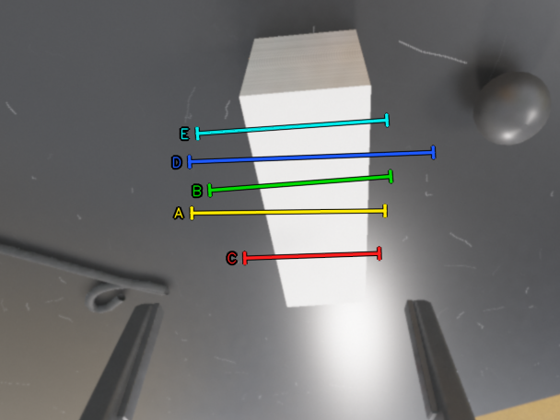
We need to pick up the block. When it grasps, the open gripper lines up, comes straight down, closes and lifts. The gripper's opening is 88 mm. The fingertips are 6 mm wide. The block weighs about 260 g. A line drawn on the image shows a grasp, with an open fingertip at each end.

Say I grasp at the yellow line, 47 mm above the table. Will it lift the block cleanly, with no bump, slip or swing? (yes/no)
yes
